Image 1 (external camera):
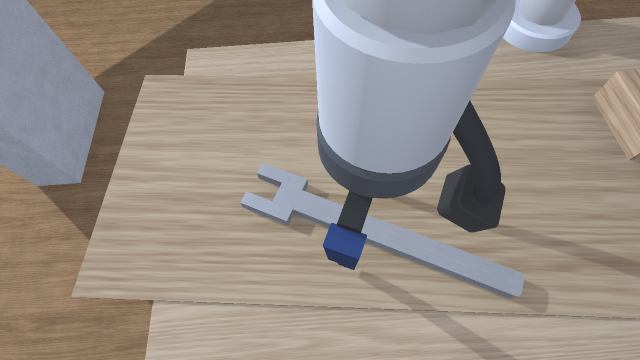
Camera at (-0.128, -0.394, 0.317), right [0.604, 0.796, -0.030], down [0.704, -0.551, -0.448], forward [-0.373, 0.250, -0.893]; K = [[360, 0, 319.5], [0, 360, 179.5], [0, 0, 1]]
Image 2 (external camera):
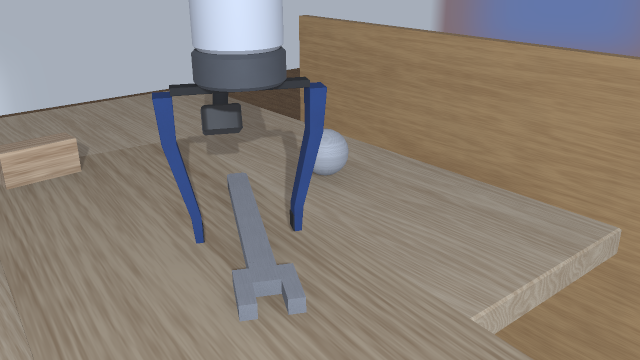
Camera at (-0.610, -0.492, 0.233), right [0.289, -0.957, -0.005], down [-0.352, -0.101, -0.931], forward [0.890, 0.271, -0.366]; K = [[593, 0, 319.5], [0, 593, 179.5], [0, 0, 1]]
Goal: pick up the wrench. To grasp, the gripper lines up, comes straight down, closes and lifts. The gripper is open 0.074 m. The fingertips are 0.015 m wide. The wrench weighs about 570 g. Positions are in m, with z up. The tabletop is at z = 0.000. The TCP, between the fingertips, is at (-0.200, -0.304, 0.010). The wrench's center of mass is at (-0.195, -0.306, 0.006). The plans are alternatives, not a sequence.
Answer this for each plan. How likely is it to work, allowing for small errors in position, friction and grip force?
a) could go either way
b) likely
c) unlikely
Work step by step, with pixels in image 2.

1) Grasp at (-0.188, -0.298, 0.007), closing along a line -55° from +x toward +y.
Open fingertips: (203, 235) and (288, 223)
Their height above the table: 0.007 m
Way in: clear.
The fingers overlap it by 0.005 m from their tips.
Width at the pads: 0.021 m
Once gripped, the pads press on it head-on.
Weight: about 570 g
Center of mass: (252, 235), 0.011 m horizontally from the middle of where it's gripped
The pads can hold that.
Answer: b

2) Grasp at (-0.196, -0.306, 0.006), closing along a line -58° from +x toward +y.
Open fingertips: (208, 240) and (295, 229)
Their height above the table: 0.006 m
Way in: clear.
The fingers overlap it by 0.006 m from their tips.
Width at the pads: 0.020 m
Once gripped, the pads press on it head-on.
Weight: about 570 g
Center of mass: (252, 235), 0.001 m horizontally from the middle of where it's gripped
The pads can hold that.
Answer: b
